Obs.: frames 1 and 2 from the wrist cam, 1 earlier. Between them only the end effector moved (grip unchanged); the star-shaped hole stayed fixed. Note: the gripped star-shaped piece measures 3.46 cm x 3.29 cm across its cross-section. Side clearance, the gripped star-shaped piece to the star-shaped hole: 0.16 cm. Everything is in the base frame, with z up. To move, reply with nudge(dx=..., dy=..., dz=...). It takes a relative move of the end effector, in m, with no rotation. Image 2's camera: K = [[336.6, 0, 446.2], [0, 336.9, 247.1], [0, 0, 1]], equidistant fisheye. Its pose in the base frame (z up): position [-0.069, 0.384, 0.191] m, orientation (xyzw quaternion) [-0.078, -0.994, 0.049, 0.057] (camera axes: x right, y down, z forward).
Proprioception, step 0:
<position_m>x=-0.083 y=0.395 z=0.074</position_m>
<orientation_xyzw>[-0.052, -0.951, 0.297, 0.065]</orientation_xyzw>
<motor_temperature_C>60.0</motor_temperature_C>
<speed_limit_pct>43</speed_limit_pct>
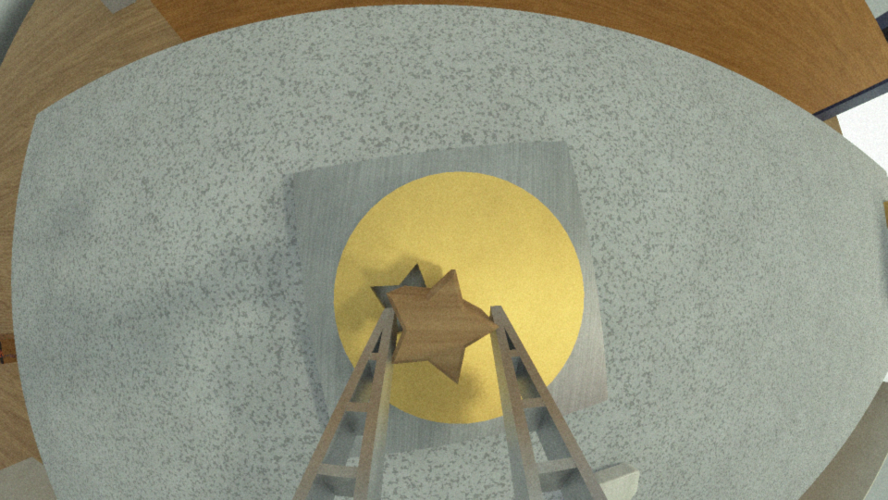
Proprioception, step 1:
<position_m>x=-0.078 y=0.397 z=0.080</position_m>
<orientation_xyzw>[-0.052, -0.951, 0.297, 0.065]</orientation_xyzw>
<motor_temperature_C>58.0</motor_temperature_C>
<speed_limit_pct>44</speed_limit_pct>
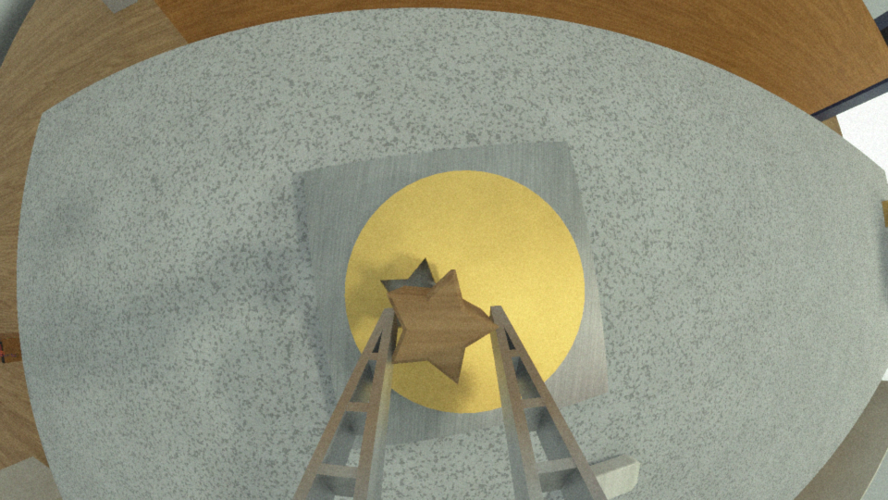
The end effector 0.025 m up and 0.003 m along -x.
nudge(dx=-0.003, dy=0.000, dz=0.025)
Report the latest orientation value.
[-0.052, -0.951, 0.297, 0.065]
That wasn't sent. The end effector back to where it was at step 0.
nudge(dx=-0.005, dy=-0.002, dz=-0.006)
